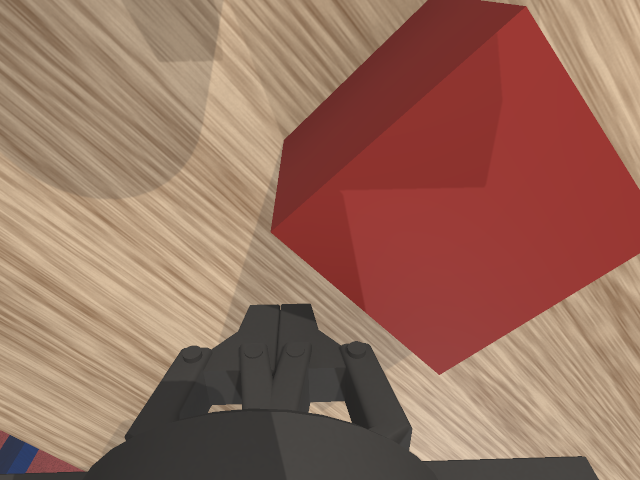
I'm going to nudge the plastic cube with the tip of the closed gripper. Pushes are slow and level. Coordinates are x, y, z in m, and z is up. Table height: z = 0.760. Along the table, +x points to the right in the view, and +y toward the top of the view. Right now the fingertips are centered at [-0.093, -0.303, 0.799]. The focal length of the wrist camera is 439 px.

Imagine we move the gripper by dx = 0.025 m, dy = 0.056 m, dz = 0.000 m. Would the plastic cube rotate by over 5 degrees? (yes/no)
yes

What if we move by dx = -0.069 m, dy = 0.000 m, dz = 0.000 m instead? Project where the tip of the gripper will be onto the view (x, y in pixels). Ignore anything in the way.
[47, 324]

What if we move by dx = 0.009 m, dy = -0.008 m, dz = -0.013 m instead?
[312, 311]
